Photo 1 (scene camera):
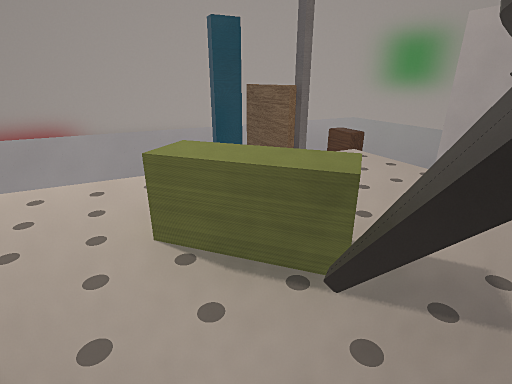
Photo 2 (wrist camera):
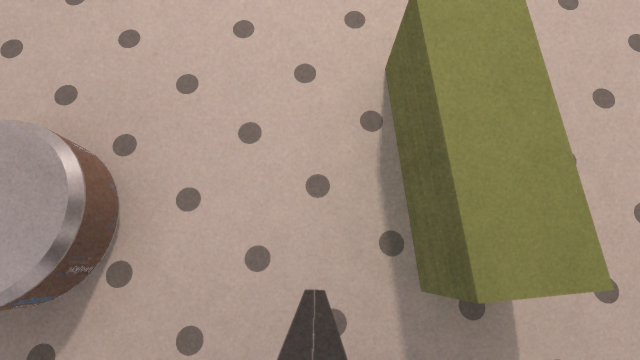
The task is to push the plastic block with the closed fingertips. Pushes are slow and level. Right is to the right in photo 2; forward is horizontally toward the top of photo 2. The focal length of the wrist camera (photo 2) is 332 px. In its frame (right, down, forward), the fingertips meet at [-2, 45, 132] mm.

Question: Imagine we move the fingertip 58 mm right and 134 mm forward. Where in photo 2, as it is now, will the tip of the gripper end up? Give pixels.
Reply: [431, 12]

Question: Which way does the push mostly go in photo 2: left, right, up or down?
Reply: up

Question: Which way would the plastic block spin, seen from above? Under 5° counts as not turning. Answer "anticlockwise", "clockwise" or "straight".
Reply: clockwise
